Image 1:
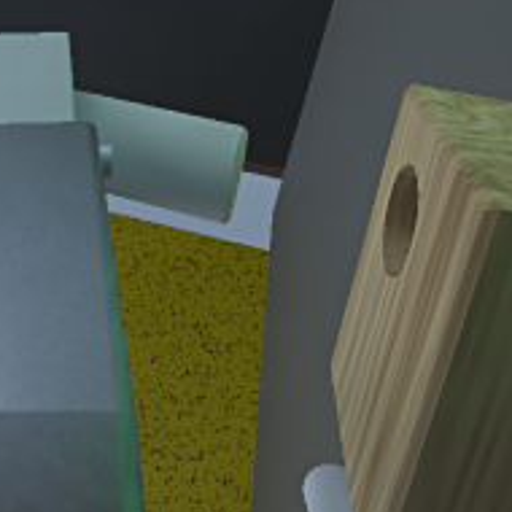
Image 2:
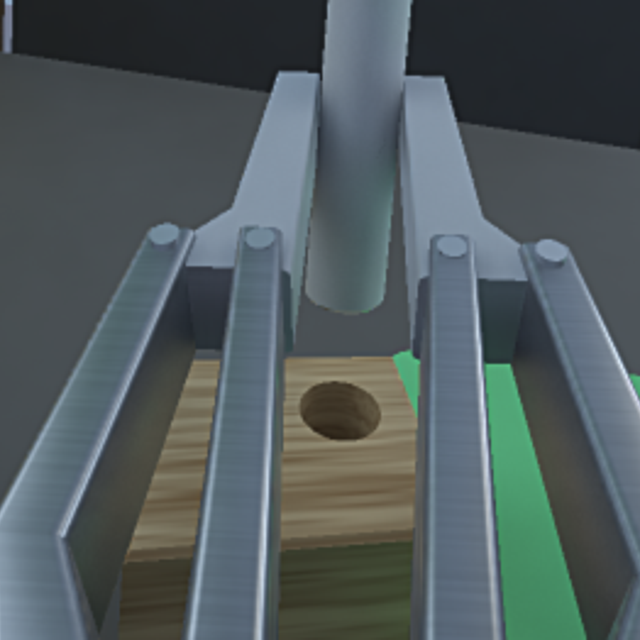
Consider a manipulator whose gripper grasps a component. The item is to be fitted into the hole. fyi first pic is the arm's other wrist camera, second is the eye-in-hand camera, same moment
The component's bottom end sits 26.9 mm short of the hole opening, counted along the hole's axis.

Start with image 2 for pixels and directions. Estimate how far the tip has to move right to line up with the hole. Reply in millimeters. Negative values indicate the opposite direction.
+2
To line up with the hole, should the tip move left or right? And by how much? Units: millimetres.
right, 2 mm
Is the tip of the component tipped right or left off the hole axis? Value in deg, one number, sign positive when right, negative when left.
+2.1
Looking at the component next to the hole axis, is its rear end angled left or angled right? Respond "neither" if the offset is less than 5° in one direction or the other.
neither
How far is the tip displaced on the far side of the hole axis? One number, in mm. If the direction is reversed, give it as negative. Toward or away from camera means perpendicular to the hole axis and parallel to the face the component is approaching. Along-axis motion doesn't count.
+5
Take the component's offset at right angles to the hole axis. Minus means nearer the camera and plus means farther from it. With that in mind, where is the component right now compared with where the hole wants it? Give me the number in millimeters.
+5 mm
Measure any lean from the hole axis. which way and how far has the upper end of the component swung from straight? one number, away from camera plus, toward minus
+4.8°
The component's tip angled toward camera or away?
toward
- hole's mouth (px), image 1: [399, 220]
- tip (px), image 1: [238, 176]
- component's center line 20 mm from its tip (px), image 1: [136, 152]
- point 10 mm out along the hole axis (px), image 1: [337, 206]
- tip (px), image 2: [344, 296]
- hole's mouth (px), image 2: [340, 409]
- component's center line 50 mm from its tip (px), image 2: [361, 93]
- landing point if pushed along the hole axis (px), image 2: [332, 393]
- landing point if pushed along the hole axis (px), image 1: [392, 210]
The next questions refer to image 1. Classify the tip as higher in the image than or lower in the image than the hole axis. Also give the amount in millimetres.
higher, 1 mm
